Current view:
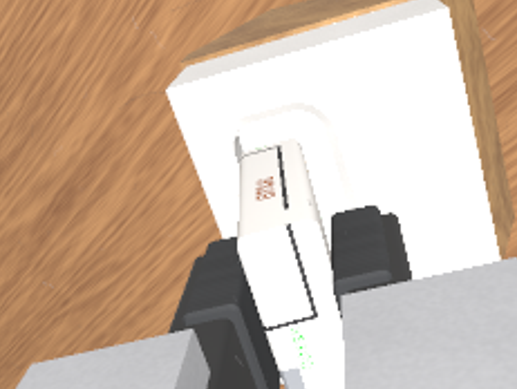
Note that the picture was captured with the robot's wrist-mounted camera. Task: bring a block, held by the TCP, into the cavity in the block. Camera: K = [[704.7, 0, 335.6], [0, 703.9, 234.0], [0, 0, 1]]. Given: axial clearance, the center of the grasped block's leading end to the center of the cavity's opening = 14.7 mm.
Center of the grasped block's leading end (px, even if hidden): (294, 229)

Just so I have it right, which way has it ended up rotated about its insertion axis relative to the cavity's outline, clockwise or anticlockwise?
Clockwise

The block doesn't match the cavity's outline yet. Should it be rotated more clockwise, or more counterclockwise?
It should be rotated more counterclockwise.
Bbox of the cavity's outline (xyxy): [224, 106, 372, 310]
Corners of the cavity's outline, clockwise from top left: (224, 132), (317, 106), (372, 289), (288, 310)
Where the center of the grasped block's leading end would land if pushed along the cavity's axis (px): (296, 199)
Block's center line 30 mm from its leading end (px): (305, 313)

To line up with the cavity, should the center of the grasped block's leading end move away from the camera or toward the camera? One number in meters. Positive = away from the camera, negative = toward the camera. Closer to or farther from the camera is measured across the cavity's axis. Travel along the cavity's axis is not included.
0.003

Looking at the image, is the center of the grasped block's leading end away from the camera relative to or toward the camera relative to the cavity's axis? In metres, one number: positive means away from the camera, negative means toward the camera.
-0.003
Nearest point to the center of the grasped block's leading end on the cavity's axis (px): (299, 246)
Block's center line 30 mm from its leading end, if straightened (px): (285, 315)
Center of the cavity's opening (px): (302, 215)

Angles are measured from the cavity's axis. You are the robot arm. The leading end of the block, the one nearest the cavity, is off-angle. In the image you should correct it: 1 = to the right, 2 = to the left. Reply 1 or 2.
1

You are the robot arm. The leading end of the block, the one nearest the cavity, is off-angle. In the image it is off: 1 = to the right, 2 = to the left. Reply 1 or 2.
2

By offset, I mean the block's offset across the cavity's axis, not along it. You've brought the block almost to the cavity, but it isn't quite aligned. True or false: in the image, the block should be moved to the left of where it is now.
False

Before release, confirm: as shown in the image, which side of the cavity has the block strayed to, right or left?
Left
